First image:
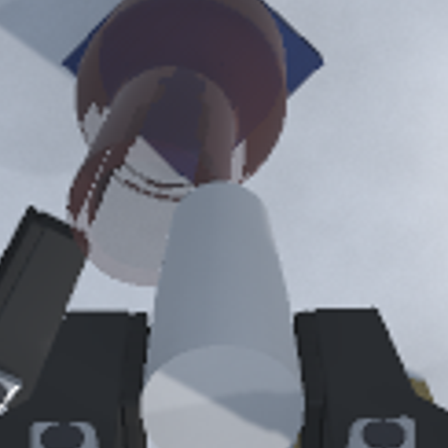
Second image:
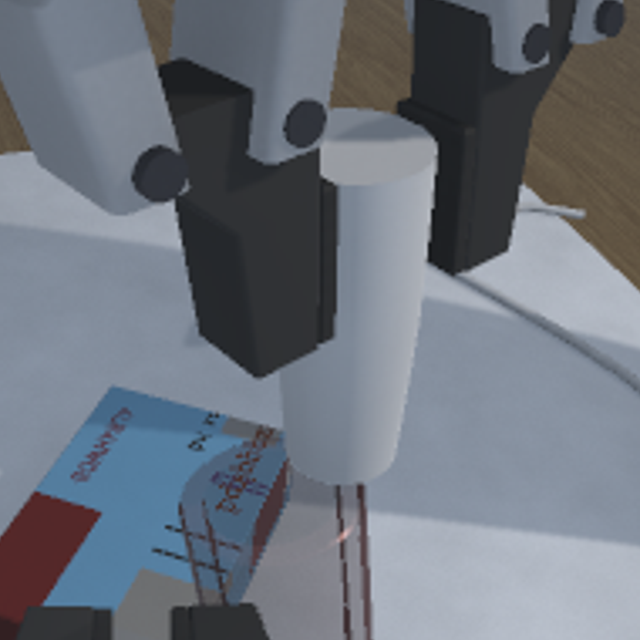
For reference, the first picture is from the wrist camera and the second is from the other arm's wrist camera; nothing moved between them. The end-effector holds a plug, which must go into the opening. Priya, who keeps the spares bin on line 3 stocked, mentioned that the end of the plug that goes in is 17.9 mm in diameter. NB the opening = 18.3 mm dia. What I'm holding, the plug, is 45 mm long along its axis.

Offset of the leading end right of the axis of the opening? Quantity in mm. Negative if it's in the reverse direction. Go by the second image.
10
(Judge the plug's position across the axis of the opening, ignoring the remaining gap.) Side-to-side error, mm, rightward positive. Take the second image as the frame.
10 mm
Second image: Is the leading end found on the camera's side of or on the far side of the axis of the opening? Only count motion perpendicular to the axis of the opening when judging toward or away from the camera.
far side
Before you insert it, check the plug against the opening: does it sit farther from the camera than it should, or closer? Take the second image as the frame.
Farther
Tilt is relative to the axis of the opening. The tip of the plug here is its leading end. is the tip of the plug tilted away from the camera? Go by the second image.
yes
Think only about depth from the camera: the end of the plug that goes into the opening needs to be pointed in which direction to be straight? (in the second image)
Toward the camera
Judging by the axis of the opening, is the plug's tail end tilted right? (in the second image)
yes
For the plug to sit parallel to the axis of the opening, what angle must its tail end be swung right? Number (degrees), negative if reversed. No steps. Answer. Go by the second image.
-6
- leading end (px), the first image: (220, 226)
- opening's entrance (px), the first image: (145, 216)
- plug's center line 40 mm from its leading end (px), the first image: (222, 387)
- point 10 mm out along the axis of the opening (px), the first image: (137, 242)
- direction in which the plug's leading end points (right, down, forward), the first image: [0.00, -0.38, 0.92]
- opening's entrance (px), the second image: (271, 496)
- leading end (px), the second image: (340, 445)
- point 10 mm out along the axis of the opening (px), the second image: (262, 437)
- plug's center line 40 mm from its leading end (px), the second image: (350, 180)
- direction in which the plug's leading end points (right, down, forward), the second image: [0.09, 0.76, 0.64]
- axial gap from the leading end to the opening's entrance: 2 mm
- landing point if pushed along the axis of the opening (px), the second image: (341, 456)
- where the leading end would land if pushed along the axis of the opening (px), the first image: (221, 221)
